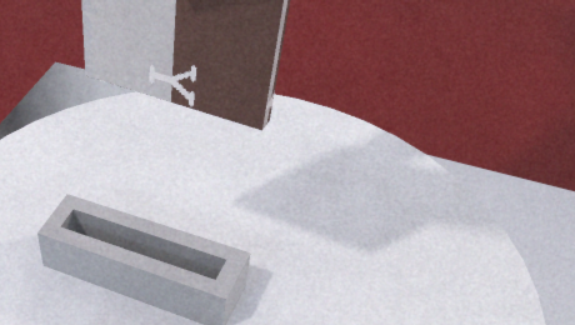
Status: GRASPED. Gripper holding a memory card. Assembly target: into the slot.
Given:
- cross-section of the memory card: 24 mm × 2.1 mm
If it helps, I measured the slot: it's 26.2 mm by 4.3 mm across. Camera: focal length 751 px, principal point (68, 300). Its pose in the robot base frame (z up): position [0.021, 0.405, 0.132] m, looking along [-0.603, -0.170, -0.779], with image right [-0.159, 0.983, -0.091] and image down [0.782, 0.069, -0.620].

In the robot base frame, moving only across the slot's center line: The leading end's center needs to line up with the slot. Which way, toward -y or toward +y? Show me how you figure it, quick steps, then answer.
Move to the right ≈ -4.4 mm, along [-0.09, 1.00, 0.00]
Move further from the camera ≈ 2.3 mm, along [-1.00, -0.09, 0.00]
y: -4.4 × 1.0 + 2.3 × -0.09 = -4.6 mm
So: -y
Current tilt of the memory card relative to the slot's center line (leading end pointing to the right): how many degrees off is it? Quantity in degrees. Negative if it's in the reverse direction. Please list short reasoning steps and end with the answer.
Leading end at (173, 98)
10 mm back along its center line: (177, 22)
If it were straight, that would be at (174, 24)
The difference has a component of 2.5 px to the right
At about 9.04 px/mm, that's 2.5 / 9.04 = 0.3 mm
Its tail end leans asin(0.3 / 10) = 2° that way, so its leading end points to the left
So: -2
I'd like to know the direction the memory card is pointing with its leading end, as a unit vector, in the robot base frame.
[0.04, -0.02, -1.00]
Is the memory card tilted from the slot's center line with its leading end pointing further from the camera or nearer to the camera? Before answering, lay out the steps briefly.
Leading end at (173, 98)
10 mm back along its center line: (177, 22)
If it were straight, that would be at (174, 24)
The difference has a component of 1.8 px further from the camera
At about 4.99 px/mm, that's 1.8 / 4.99 = 0.4 mm
Its tail end leans asin(0.4 / 10) = 2° that way, so its leading end points nearer to the camera
So: nearer
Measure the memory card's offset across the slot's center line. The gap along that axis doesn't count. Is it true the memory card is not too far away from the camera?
Yes
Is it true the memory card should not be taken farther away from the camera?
No
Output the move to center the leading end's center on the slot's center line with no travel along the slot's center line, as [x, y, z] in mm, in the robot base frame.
[-1.9, -4.6, 0.0]
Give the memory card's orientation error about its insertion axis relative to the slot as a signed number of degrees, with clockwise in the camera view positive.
4°
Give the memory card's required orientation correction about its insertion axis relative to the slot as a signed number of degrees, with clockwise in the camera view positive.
-4°
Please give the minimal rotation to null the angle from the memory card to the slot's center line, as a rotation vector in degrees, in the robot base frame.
[1, 2, 0]
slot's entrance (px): (140, 242)
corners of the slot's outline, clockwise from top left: (73, 209), (226, 259), (215, 279), (60, 226)
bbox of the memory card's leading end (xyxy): [85, 68, 269, 131]
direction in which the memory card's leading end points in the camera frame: [0.06, 0.65, 0.76]
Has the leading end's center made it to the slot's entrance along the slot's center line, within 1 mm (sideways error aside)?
no
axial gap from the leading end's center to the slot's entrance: 28.4 mm
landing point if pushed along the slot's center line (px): (170, 253)
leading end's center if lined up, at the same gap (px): (137, 88)
